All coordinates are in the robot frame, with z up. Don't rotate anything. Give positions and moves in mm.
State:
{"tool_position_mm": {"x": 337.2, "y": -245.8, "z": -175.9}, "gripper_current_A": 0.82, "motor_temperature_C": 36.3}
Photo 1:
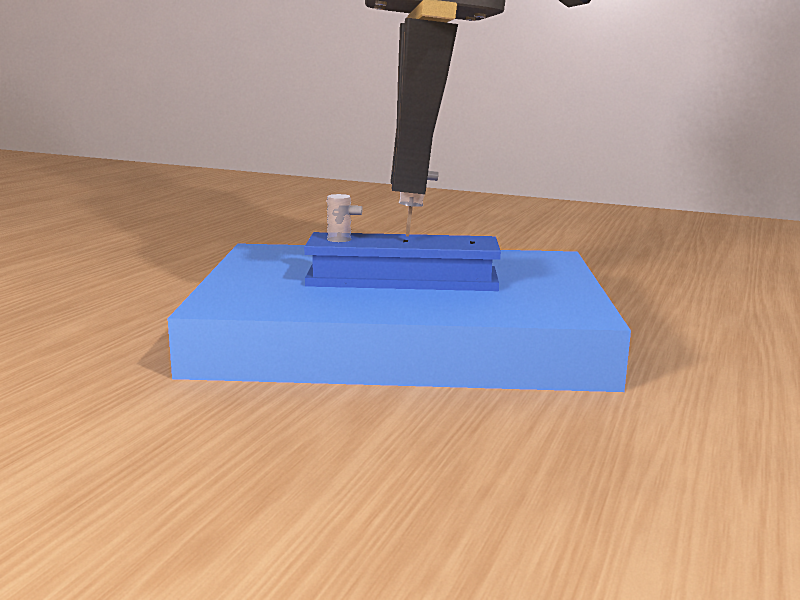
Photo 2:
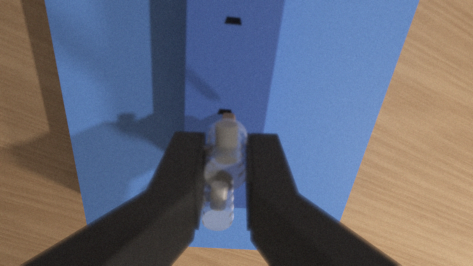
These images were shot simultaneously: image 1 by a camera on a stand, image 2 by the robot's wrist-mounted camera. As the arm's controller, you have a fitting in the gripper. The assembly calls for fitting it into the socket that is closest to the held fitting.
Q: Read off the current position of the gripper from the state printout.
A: {"x": 337.2, "y": -245.8, "z": -175.9}
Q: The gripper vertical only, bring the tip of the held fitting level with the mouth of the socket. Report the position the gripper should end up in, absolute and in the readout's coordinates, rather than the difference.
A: {"x": 337.2, "y": -245.8, "z": -178.7}
